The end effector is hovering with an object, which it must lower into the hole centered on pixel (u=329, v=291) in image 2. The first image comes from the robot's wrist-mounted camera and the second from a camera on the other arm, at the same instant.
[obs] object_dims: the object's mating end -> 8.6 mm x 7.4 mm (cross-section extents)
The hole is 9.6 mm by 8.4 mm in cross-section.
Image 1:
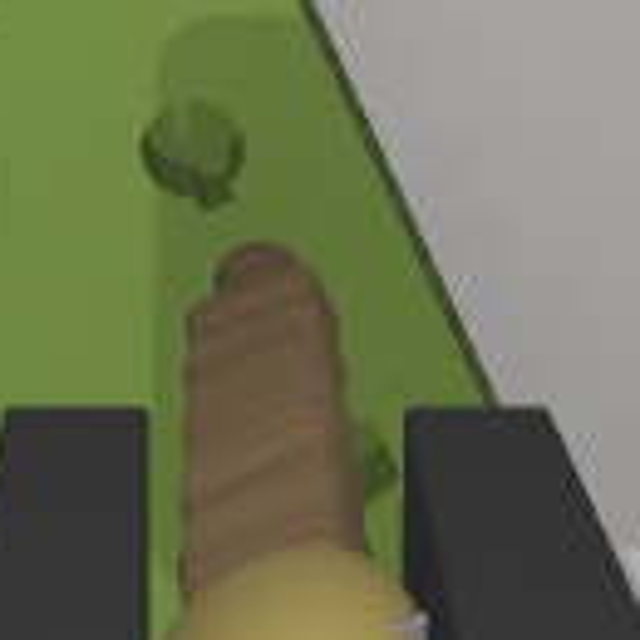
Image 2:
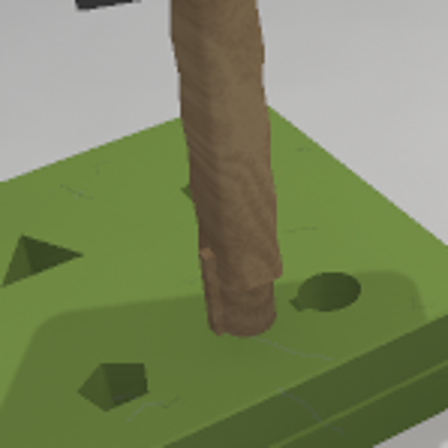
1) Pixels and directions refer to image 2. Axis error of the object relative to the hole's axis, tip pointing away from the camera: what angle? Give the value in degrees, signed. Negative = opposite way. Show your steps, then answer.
Tip at [247, 319]
30 mm back along its center line: [222, 103]
If it were straight, that would be at [210, 107]
The difference has a component of 1.6 px farther from the camera
At about 4.13 px/mm, that's 1.6 / 4.13 = 0.4 mm
Its rear end leans asin(0.4 / 30) = 1° that way, so its tip points closer to the camera
Final answer: -1

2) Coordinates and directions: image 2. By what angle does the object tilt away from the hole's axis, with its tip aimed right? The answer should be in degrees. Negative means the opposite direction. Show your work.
Tip at [247, 319]
30 mm back along its center line: [222, 103]
If it were straight, that would be at [210, 107]
The difference has a component of 12.4 px right
At about 9.0 px/mm, that's 12.4 / 9.0 = 1.4 mm
Its rear end leans asin(1.4 / 30) = 3° that way, so its tip points left
Final answer: -3

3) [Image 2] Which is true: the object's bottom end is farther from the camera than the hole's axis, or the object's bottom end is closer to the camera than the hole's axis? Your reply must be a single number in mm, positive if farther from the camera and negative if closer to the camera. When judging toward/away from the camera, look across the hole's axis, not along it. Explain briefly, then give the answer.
Image 2: tip at [247, 319], hole at [329, 291]
Image 1: tip at [259, 283], hole at [192, 149]
Let g be the gap along the axis, d the offset away from image 2's camera, and s the offset to the right in image 2
s ≈ -10.9 mm
In image 2 it looks -2.3 mm out along the axis: 0.8 g + 0.61 d + 0.03 s = -2.3
In image 1 it looks 5.3 mm across the axis (right is positive): -1.0 d = 5.3
Solving: g = 1.6 mm, d = -5.3 mm
Final answer: -5.3
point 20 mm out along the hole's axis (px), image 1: [194, 246]
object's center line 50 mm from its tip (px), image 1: [278, 595]
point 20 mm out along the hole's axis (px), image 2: [313, 158]
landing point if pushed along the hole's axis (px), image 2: [248, 328]
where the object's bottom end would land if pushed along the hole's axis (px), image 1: [259, 275]
